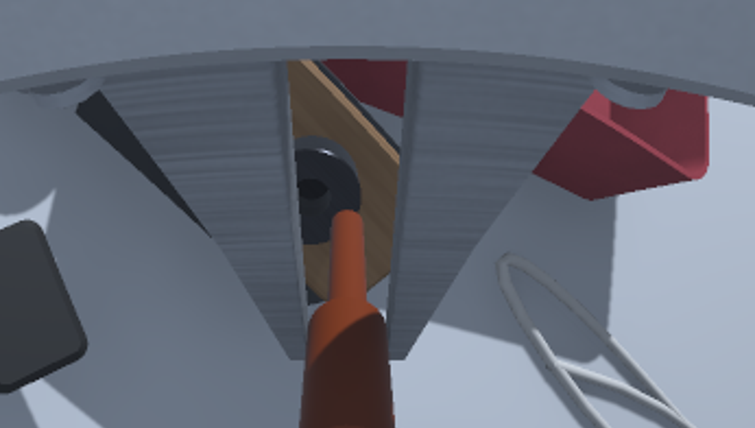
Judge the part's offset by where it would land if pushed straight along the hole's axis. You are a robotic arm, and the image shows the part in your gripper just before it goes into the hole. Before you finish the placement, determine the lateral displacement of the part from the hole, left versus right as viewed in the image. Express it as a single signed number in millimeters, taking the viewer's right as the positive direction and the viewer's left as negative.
+7.1 mm
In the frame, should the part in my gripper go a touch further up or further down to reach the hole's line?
up
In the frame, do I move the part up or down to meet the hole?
up
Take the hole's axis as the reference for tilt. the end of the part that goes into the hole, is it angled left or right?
right
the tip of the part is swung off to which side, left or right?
right
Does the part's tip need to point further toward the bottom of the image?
Yes
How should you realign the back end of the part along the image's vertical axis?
Tilt it up
